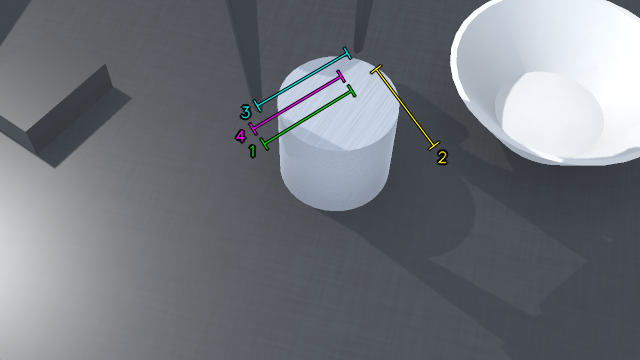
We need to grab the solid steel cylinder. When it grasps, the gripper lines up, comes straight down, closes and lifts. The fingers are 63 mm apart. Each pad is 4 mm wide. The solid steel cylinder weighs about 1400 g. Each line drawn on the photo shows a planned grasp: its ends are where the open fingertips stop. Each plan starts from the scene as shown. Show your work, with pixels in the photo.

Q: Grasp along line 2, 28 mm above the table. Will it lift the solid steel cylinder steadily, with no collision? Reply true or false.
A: Open fingertips: (376, 69) and (433, 145)
Way in: clear.
Between the pads: nothing. They close 11 mm to the side of it.
Answer: false

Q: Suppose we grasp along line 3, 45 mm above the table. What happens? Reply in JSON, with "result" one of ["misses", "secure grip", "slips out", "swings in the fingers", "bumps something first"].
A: Open fingertips: (257, 105) and (347, 53)
Way in: clear.
The fingers overlap it by 12 mm from their tips.
They meet a corner or a slope.
That's too steep for friction to hold.
Answer: {"result": "slips out"}
